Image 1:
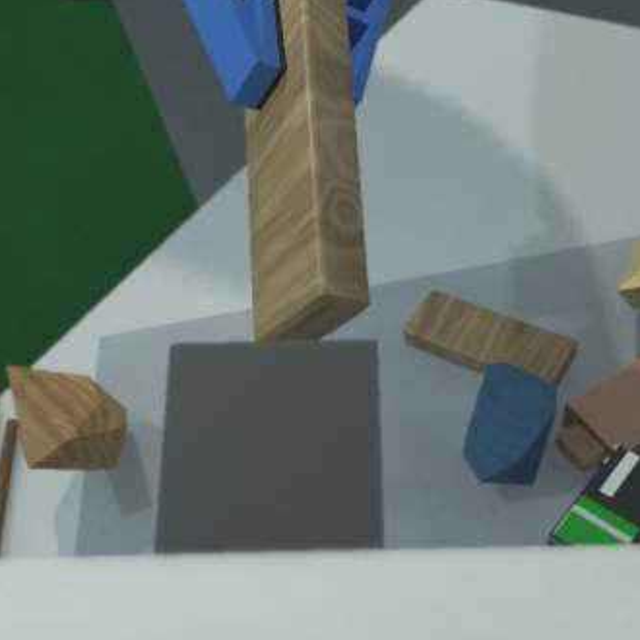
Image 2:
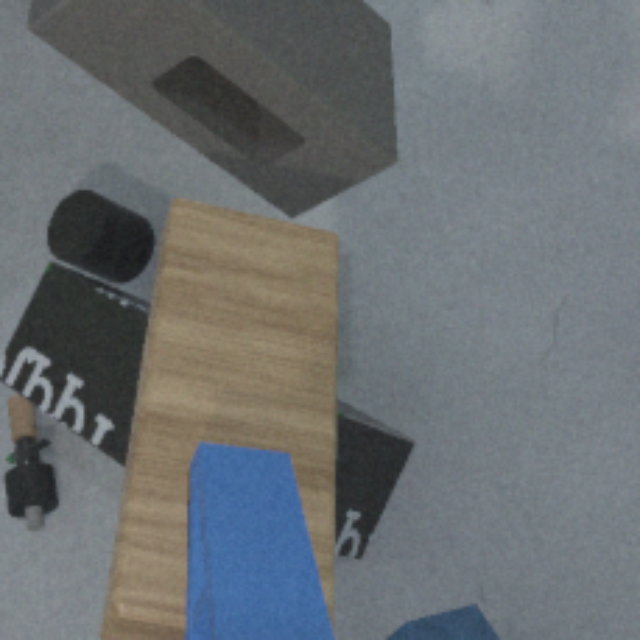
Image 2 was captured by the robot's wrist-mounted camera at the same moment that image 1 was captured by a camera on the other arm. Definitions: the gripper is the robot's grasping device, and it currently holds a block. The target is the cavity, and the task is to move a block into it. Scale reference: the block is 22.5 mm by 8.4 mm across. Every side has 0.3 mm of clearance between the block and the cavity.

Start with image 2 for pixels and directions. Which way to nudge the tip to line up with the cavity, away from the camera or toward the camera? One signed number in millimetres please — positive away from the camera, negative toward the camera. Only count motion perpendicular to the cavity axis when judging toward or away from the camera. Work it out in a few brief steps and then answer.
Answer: Image 2: tip at (250, 231), cavity at (229, 113)
Image 1: tip at (308, 331), cavity at (305, 432)
Let g be the gap along the axis, d the offset away from image 2's camera, and s the offset to the right in image 2
s ≈ 3.6 mm
In image 2 it looks 15.4 mm out along the axis: 0.73 g + 0.68 d - 0.01 s = 15.4
In image 1 it looks 15.1 mm out along the axis: 0.95 g - 0.21 d - 0.24 s = 15.1
Solving: g = 17.6 mm, d = 3.8 mm
Answer: -3.8
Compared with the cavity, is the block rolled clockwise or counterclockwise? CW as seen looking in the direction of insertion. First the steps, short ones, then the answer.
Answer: Across its tip, its midline runs from (174, 214) to (325, 248)
Matched to the cavity, that would run from (196, 187) to (301, 272)
So it's rolled about 33° counterclockwise
Answer: Counterclockwise
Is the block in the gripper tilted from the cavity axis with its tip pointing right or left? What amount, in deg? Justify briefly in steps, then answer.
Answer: Tip at (250, 231)
30 mm back along its center line: (234, 420)
If it were straight, that would be at (241, 436)
The difference has a component of 8.5 px left
At about 8.66 px/mm, that's 8.5 / 8.66 = 1.0 mm
Its back end leans asin(1.0 / 30) = 2° that way, so its tip points right
Answer: 2 deg right
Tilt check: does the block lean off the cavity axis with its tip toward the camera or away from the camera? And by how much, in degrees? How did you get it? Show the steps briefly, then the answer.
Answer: If it were straight, the block would be seen about 52° from end-on
It's seen about 46° from end-on
Its back end leans 52 - 46 = 6° toward the camera, so its tip points away from the camera
Answer: 6 deg away
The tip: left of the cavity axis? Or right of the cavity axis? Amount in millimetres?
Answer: 3.6 mm right
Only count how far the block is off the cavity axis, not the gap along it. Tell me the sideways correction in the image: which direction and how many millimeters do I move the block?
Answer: Left, 3.6 mm
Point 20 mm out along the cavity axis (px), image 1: (306, 301)
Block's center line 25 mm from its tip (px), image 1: (300, 183)
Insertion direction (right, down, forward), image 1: [0.02, 0.94, -0.33]
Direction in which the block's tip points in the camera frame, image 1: [0.07, 0.97, -0.23]
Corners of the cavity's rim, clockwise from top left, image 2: (147, 84), (194, 52), (309, 141), (261, 168)
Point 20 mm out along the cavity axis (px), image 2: (223, 227)
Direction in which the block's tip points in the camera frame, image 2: [0.06, -0.69, 0.73]
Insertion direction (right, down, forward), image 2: [0.04, -0.76, 0.65]
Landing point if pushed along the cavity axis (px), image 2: (254, 132)
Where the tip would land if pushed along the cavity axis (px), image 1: (308, 443)
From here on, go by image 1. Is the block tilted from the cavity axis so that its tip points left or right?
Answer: Right
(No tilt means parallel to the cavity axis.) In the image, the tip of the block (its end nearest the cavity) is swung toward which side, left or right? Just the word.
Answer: right
